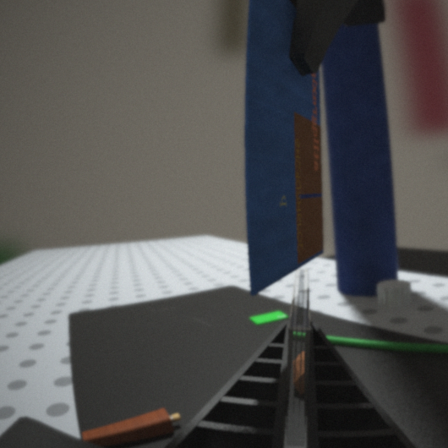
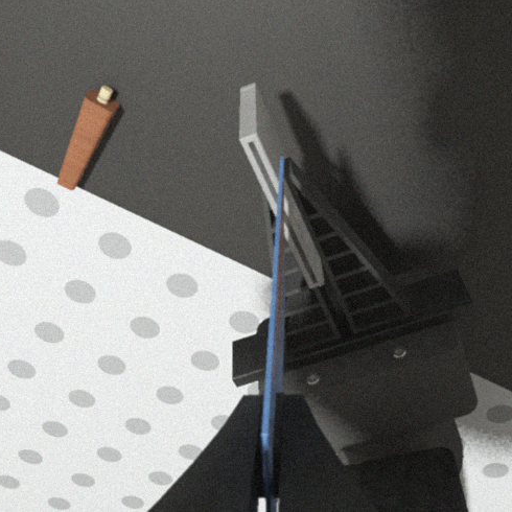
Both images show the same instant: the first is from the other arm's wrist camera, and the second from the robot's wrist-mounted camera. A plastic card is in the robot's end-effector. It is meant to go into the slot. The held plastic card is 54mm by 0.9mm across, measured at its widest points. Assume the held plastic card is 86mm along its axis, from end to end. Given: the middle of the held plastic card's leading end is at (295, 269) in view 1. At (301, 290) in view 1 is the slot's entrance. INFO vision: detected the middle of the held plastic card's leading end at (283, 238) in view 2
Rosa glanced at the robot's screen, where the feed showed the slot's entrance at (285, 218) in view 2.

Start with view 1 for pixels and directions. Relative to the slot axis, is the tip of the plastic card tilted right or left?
right
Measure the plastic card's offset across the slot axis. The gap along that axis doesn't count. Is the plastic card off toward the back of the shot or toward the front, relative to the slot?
Toward the front
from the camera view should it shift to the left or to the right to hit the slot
to the right
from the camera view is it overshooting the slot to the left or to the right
to the left
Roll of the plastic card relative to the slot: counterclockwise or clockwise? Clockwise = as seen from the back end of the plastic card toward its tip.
clockwise
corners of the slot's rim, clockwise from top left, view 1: (300, 269), (304, 269), (303, 324), (296, 323)
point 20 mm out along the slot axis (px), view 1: (304, 227)
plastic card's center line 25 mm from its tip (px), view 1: (293, 187)
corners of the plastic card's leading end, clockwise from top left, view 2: (280, 161), (283, 161), (285, 302), (282, 302)
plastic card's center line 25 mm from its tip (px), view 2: (280, 295)
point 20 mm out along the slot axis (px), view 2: (289, 258)
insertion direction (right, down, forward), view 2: [-0.08, -0.56, 0.82]
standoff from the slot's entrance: 7.0 mm
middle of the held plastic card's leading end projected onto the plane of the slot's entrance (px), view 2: (281, 224)
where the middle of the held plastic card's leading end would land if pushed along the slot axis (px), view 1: (295, 291)
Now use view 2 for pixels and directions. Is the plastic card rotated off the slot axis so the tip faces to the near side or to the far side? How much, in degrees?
1° to the near side
